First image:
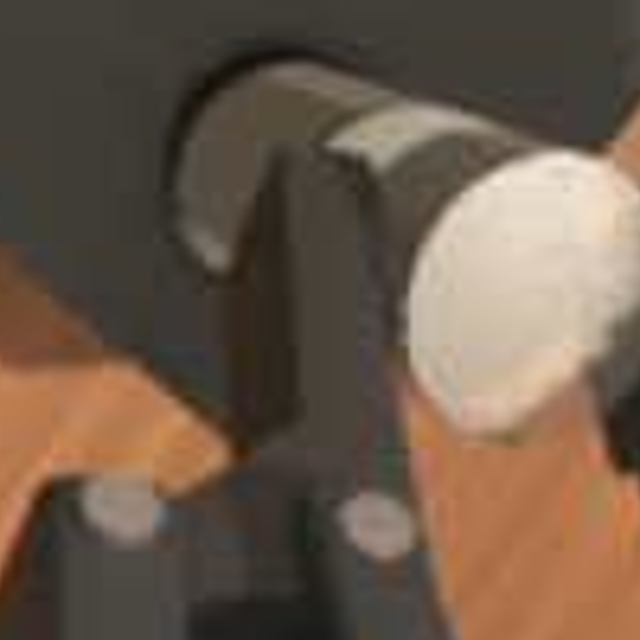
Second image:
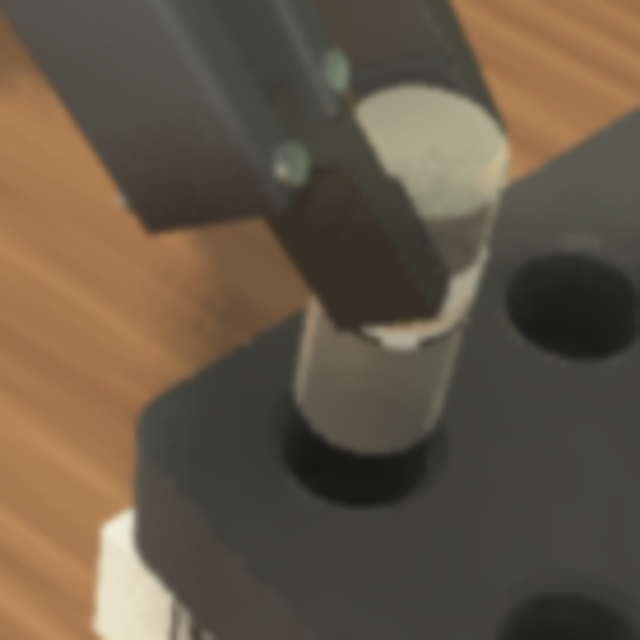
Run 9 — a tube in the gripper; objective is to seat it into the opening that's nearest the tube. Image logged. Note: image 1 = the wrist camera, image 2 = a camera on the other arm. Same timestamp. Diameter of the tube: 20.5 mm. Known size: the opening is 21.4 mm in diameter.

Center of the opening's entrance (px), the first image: [282, 162]
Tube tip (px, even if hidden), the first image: [282, 175]
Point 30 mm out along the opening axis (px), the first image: [396, 235]
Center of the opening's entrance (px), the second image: [358, 438]
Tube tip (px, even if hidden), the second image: [367, 395]
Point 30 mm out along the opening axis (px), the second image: [382, 301]
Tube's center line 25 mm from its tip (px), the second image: [393, 285]
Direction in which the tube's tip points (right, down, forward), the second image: [-0.12, 0.54, 0.83]
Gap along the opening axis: 7.1 mm
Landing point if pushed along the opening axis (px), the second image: [362, 426]
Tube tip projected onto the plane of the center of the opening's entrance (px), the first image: [259, 160]
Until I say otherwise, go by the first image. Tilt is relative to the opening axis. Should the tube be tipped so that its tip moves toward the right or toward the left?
Its tip should move toward the right.
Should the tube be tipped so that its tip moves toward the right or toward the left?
Its tip should move toward the right.
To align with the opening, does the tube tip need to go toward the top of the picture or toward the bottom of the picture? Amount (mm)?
Down, 0.3 mm
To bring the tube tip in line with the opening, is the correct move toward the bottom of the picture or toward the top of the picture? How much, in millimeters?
Down, 0.3 mm
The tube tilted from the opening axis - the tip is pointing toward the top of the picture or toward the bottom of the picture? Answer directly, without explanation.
Down
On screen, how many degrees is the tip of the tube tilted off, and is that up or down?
2°, down
